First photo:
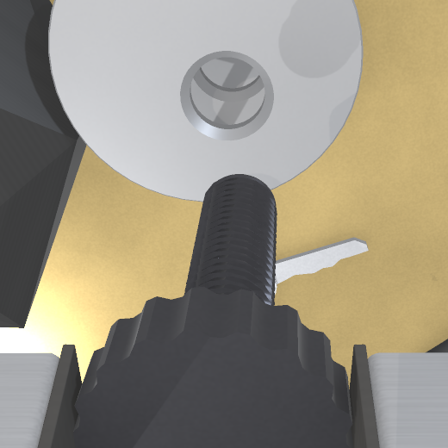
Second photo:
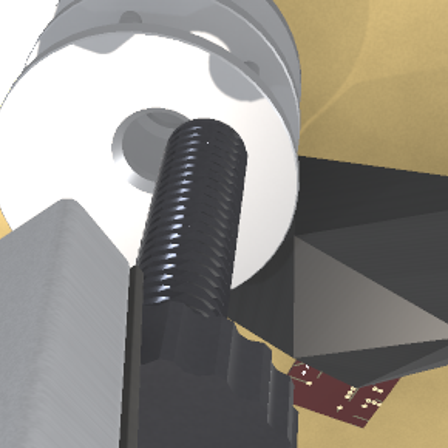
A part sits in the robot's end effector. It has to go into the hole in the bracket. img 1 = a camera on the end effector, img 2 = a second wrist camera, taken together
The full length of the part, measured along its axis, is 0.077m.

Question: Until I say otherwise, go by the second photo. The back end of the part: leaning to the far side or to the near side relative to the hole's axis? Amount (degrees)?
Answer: Far side, 2.1°
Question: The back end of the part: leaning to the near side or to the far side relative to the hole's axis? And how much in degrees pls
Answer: Far side, 2.1°
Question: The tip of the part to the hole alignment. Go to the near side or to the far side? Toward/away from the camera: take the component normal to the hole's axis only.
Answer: Far side
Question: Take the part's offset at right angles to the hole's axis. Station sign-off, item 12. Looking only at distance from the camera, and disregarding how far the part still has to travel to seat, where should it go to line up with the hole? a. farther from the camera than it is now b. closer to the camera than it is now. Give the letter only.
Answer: a
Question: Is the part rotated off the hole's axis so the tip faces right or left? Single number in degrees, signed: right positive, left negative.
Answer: 0.3
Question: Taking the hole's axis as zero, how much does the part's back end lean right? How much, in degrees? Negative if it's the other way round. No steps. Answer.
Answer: -0.3
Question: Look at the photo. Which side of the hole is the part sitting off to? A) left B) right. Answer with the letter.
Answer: B
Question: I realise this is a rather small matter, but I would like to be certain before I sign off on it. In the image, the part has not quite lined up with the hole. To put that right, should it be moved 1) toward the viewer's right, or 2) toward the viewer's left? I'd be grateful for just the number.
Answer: 2
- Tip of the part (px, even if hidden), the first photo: [240, 206]
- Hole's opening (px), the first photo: [227, 97]
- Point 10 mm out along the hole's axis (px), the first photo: [225, 113]
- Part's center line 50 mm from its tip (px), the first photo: [224, 337]
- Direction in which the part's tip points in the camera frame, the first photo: [0.03, -0.48, 0.88]
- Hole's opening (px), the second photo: [159, 153]
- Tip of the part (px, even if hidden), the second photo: [206, 153]
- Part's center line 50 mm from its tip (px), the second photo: [173, 328]
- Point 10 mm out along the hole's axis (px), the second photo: [153, 176]
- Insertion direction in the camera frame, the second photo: [0.10, -0.67, 0.74]
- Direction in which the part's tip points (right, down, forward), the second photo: [0.11, -0.69, 0.71]
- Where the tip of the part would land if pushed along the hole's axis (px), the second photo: [215, 102]
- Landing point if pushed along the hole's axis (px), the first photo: [242, 165]
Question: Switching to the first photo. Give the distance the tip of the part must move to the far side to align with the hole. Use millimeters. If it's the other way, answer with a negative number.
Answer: -16.2
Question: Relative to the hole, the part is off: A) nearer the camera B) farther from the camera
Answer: B
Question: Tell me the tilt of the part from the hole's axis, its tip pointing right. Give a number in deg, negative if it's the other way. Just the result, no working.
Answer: 1.4
